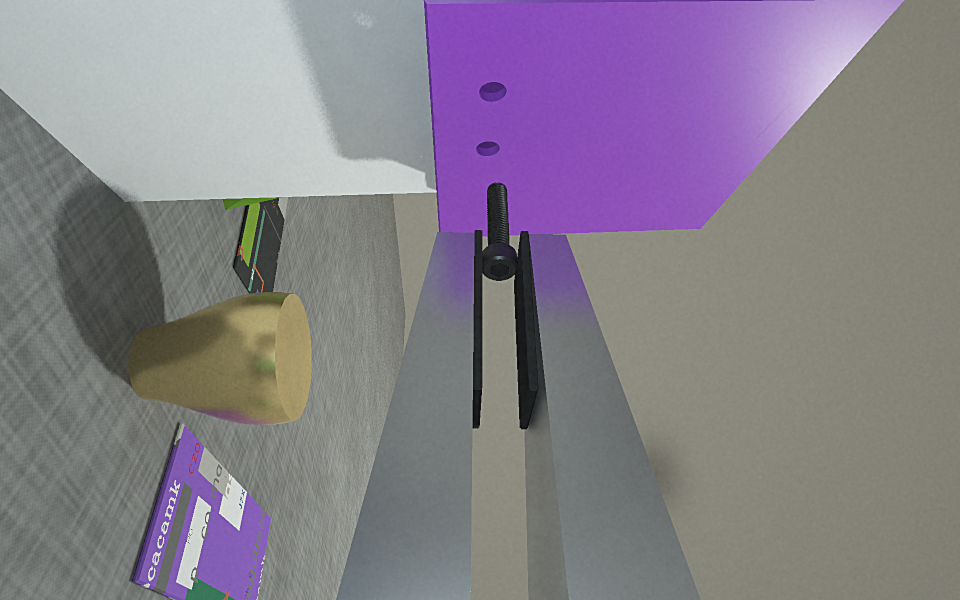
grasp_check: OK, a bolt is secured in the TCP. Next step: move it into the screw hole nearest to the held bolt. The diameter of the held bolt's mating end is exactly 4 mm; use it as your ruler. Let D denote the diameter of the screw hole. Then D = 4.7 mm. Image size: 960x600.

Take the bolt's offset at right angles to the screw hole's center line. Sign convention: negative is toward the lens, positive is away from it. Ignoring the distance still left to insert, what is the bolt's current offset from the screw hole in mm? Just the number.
2

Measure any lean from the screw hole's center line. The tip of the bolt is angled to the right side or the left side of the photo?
It is angled to the right side.

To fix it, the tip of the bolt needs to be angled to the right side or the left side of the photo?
It needs to be angled to the left side.

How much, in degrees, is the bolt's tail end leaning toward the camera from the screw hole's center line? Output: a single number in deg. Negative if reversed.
20

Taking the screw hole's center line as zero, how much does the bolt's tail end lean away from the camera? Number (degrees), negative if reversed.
-20
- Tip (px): (497, 189)
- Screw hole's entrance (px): (487, 148)
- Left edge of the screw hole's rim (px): (475, 150)
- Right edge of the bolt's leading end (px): (507, 189)
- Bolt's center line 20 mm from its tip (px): (499, 263)
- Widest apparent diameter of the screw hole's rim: 24 px
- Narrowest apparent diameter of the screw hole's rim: 15 px
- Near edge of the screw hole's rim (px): (487, 141)
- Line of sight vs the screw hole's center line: 54°
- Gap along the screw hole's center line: 8 mm
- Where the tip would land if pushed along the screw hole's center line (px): (494, 155)
